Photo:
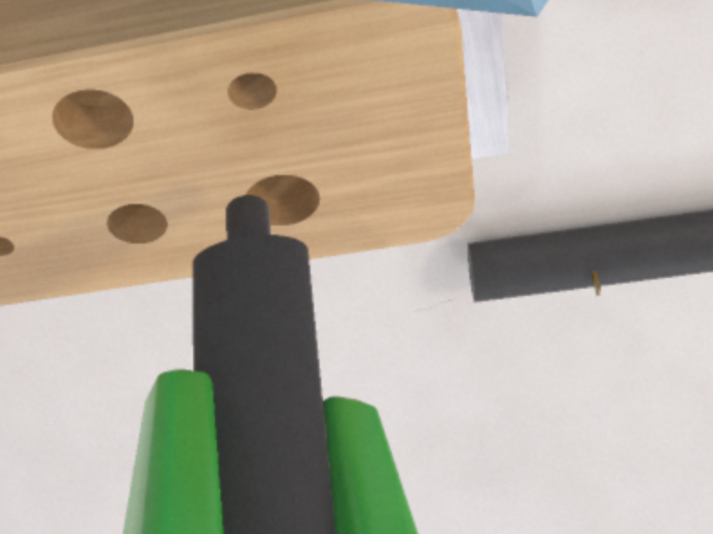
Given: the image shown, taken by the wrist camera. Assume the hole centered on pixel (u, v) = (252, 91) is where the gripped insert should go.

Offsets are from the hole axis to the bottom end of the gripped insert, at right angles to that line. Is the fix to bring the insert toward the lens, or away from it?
Toward the lens, 14.9 mm.
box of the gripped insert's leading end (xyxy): [225, 194, 269, 223]
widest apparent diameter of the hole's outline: 50 px
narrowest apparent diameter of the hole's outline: 37 px
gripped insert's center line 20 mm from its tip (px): (253, 323)
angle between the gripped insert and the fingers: 2 degrees
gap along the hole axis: 8.0 mm
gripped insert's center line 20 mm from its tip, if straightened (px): (251, 323)
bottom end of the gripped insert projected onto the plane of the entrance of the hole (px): (245, 168)
